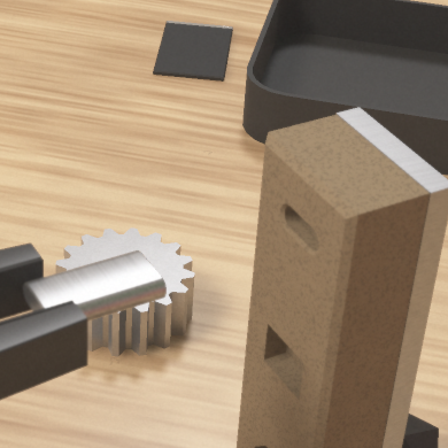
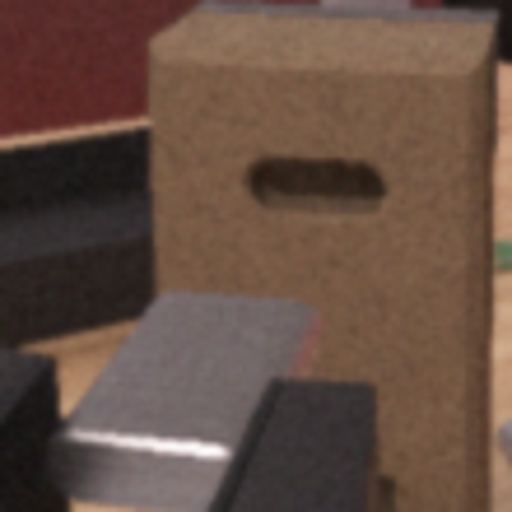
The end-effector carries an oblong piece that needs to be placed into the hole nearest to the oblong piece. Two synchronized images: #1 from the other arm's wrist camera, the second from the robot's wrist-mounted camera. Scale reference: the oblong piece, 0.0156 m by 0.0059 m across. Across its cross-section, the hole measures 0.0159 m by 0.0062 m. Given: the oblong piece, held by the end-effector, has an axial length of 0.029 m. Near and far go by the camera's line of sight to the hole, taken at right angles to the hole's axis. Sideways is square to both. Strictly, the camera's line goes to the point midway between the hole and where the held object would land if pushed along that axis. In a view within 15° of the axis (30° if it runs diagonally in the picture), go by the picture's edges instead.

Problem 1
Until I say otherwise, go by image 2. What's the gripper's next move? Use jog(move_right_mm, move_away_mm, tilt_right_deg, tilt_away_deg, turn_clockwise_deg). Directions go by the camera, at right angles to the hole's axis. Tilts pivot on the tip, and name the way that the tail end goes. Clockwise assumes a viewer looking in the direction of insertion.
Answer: jog(0.0, 0.0, 0, 0, 0)
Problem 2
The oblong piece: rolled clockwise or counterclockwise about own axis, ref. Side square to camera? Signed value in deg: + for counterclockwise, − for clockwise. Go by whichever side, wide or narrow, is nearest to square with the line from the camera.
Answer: 29
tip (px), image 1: (151, 273)
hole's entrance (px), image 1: (299, 229)
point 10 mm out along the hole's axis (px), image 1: (264, 239)
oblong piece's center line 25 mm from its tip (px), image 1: (52, 303)
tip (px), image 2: (237, 324)
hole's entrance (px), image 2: (315, 190)
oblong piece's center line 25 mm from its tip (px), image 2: (161, 454)
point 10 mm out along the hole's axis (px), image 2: (300, 216)
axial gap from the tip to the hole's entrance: 41 mm
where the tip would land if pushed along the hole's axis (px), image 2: (315, 190)
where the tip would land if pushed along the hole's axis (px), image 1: (299, 229)
